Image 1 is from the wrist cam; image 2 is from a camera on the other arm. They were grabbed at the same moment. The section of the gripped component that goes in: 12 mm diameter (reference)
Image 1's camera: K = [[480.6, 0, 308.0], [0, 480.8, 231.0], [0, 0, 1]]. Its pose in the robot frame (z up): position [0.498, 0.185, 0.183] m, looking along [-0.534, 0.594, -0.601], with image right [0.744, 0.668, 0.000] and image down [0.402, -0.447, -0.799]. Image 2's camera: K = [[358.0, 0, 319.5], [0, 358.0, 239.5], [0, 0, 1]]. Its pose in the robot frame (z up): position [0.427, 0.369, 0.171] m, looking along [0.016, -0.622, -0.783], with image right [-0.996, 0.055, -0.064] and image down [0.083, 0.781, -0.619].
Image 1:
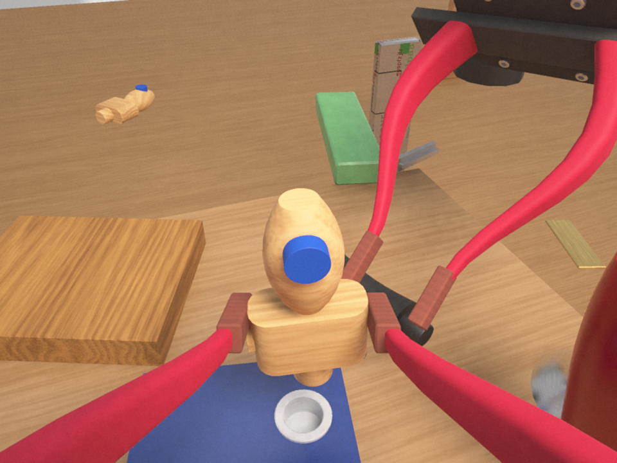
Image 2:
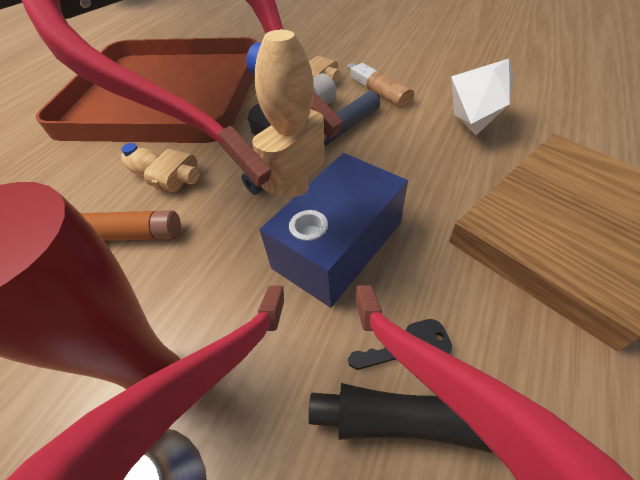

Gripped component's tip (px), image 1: [313, 370]
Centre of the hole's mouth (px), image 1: [303, 413]
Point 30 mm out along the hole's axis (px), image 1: [302, 356]
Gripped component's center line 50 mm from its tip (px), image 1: [302, 240]
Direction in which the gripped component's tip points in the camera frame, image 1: [0.06, 0.80, 0.60]
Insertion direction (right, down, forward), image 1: [0.00, 0.80, 0.60]
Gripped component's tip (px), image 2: [295, 187]
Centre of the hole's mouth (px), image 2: [308, 223]
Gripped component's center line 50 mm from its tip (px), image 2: [283, 73]
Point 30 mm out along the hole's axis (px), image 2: [302, 178]
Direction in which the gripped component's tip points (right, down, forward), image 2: [0.03, 0.65, 0.76]
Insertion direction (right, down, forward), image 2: [0.06, 0.62, 0.78]
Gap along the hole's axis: 25.7 mm
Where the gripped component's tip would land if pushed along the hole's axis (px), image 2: [301, 225]
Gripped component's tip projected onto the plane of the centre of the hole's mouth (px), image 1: [312, 418]
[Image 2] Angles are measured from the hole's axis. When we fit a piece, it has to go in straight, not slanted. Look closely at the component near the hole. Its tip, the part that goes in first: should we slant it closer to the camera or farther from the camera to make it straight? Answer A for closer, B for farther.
B
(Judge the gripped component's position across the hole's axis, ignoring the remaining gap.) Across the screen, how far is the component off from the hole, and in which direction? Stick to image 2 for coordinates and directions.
3.5 mm to the left
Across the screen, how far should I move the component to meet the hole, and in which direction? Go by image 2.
3.5 mm to the right
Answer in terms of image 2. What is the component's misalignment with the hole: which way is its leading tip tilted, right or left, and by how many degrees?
Left, 2 degrees
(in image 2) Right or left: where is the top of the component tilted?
right
